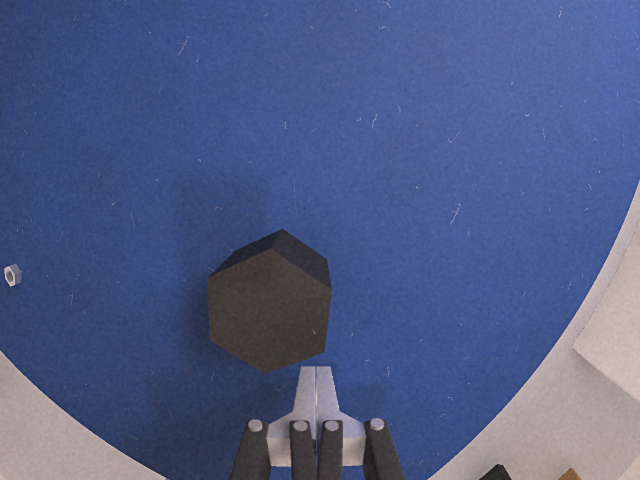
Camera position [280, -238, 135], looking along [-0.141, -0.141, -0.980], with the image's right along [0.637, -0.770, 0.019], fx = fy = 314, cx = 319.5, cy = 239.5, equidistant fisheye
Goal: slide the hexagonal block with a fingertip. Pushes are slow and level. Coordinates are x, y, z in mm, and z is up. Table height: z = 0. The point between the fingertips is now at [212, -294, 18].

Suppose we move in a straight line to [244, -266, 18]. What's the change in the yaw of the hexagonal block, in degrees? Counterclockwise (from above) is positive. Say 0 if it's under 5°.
27
